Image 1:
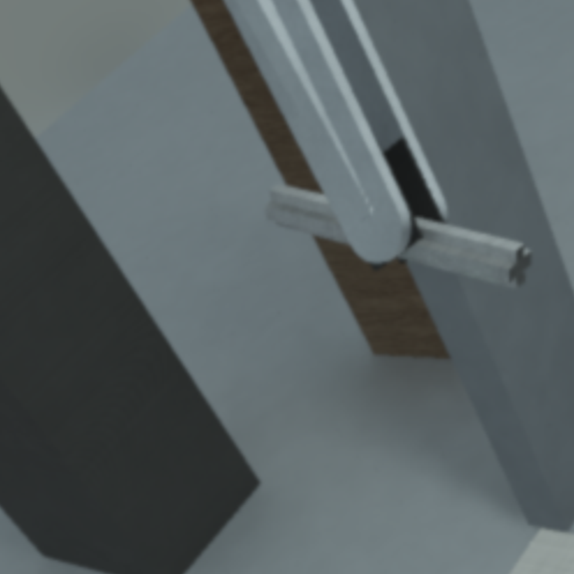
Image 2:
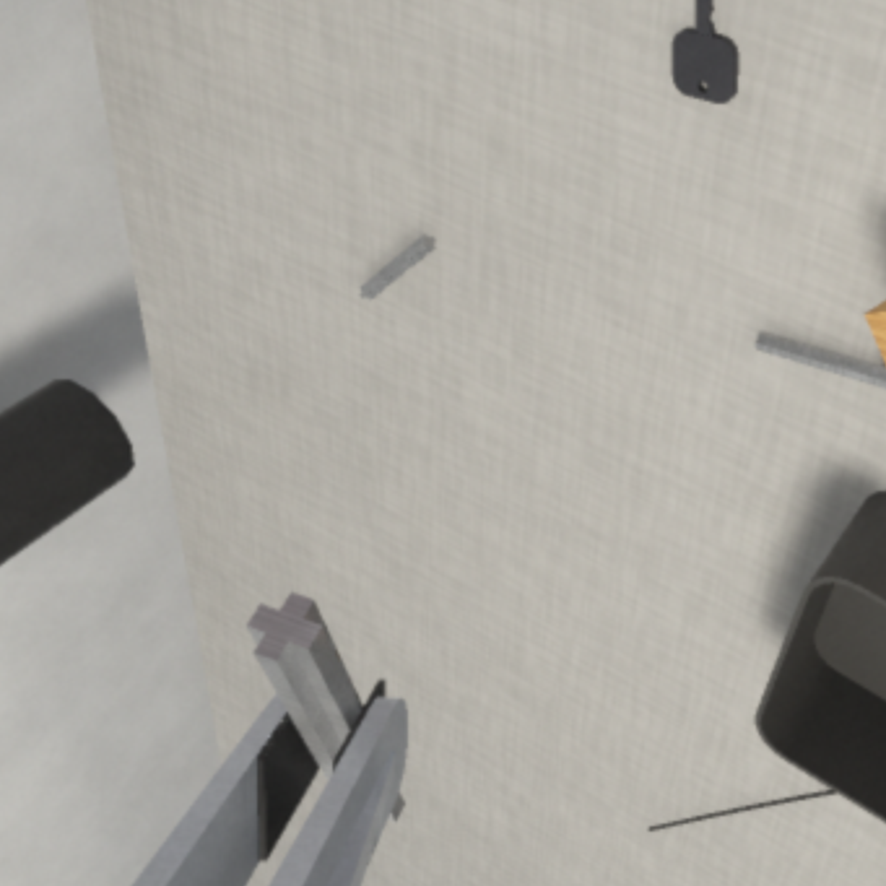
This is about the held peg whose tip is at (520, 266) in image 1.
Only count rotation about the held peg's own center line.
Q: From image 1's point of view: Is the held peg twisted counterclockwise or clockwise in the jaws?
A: Counterclockwise
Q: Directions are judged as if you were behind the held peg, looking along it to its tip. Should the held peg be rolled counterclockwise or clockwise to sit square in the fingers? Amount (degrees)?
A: Counterclockwise, 17 degrees
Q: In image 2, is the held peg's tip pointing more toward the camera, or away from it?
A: Away
